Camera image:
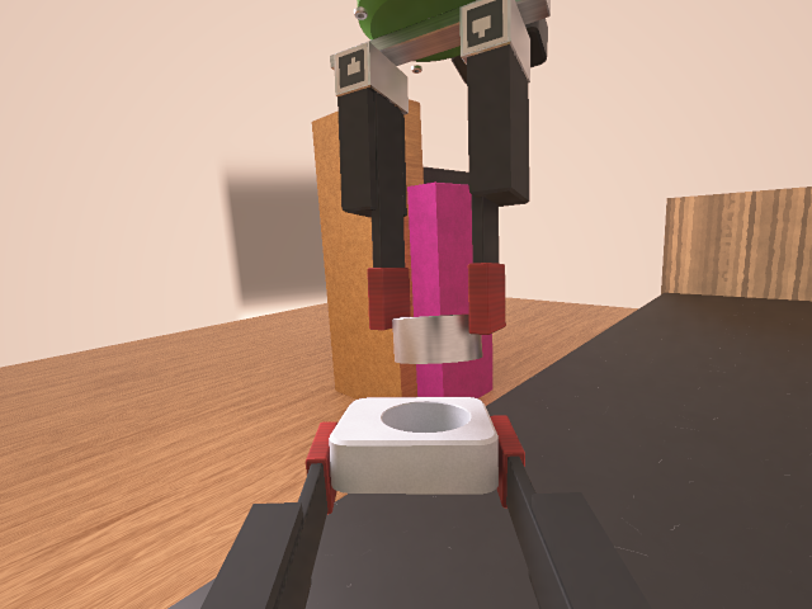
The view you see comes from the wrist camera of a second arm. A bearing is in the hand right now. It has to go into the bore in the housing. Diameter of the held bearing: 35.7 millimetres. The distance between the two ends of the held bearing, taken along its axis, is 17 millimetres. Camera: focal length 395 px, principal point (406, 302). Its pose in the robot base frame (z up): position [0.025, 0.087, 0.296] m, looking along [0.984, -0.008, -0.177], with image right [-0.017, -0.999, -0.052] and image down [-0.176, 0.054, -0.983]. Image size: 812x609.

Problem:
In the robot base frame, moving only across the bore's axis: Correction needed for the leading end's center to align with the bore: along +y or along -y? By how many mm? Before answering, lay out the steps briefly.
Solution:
Move right ≈ -5.7 mm, along [-0.07, -1.00, -0.02]
Move farther from the camera ≈ 0.4 mm, along [0.99, -0.07, -0.12]
y: -5.7 × -1.0 + 0.4 × -0.07 = 5.7 mm
Answer: +y, 5.7 mm
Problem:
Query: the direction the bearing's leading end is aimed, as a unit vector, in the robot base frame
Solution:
[-0.22, -0.01, -0.97]
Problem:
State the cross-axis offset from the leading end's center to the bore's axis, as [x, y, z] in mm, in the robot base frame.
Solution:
[0.8, 5.7, 0.0]
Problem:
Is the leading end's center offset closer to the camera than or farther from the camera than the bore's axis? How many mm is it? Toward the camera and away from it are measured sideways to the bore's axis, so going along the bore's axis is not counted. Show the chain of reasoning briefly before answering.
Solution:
Leading end at (438, 358), bore at (425, 415)
Gap along the axis ≈ 23.7 mm
Pushed straight in, it lands at (439, 415)
Its miss has a component of 0.4 px closer to the camera
Scale that way ≈ 0.84 px/mm
Offset = 0.4 / 0.84 = 0.5 mm
Answer: closer, 0.5 mm
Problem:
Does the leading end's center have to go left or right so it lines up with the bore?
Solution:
left
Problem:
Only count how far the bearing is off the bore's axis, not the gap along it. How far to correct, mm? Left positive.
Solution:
5.7 mm
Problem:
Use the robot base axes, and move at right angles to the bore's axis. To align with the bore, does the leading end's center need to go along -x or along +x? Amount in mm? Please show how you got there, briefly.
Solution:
Move right ≈ -5.7 mm, along [-0.07, -1.00, -0.02]
Move farther from the camera ≈ 0.4 mm, along [0.99, -0.07, -0.12]
x: -5.7 × -0.07 + 0.4 × 0.99 = 0.8 mm
Answer: +x, 0.8 mm
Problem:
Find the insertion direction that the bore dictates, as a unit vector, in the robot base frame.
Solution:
[-0.12, 0.03, -0.99]
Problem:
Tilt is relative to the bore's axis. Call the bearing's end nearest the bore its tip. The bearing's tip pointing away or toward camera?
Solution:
toward
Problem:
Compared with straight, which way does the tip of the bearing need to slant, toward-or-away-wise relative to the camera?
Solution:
Away from the camera
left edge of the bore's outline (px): (382, 415)
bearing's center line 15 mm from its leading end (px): (435, 321)
